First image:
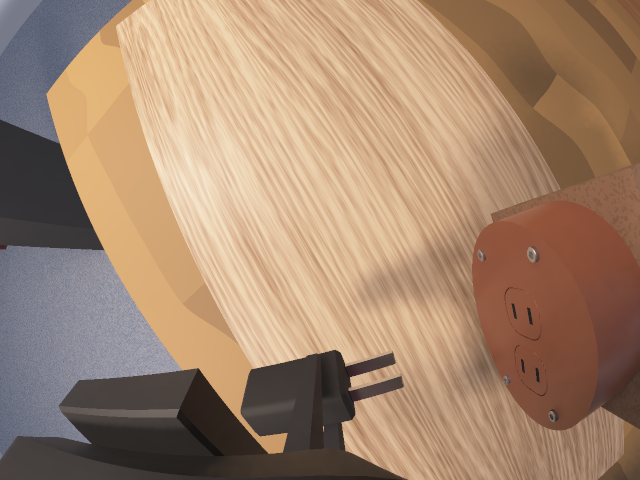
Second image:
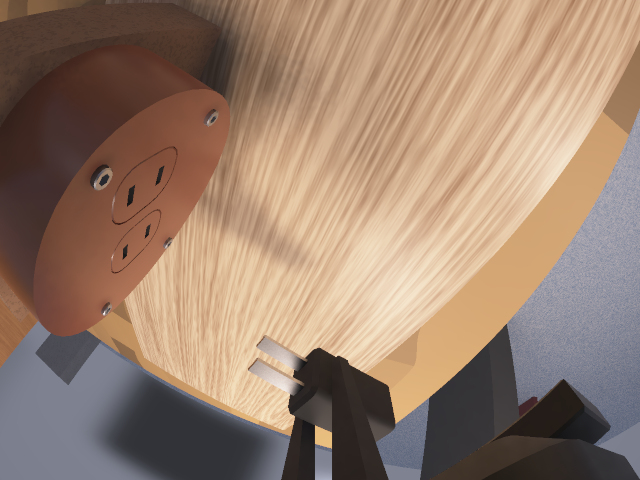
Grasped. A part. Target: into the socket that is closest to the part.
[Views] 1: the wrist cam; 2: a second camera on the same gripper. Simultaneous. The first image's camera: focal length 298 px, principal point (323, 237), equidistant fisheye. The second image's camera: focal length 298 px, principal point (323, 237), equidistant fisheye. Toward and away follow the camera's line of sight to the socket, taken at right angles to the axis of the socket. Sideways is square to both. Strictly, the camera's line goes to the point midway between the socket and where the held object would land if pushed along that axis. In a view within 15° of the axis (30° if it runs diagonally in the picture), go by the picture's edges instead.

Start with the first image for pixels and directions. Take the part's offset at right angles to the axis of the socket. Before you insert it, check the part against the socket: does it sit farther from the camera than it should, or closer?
Closer
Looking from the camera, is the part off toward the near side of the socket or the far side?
Near side
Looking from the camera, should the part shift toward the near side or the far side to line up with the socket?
Far side
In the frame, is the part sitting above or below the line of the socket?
Below
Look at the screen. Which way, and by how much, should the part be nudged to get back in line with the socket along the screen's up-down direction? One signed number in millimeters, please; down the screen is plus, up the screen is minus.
-1.6 mm
